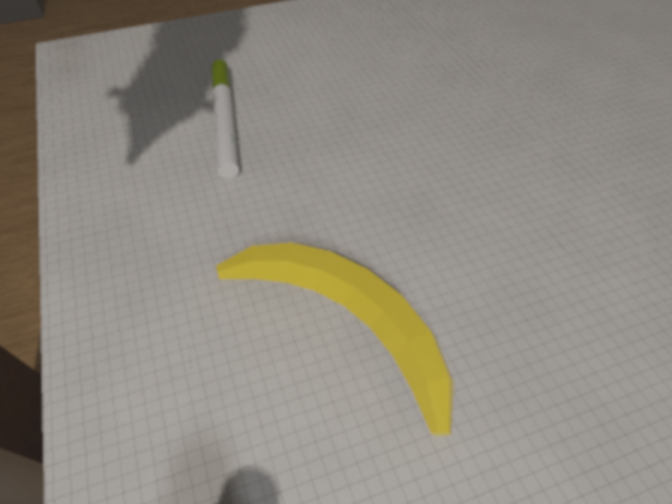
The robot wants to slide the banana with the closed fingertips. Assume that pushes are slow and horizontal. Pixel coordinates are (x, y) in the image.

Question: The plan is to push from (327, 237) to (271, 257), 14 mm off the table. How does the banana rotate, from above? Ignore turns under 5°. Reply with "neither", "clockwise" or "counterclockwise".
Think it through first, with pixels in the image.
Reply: In the image, it goes mostly left.
The center of mass is at (348, 301).
The push's line passes above the center of mass.
Pushing left, above the center of mass, turns it counterclockwise.
Answer: counterclockwise
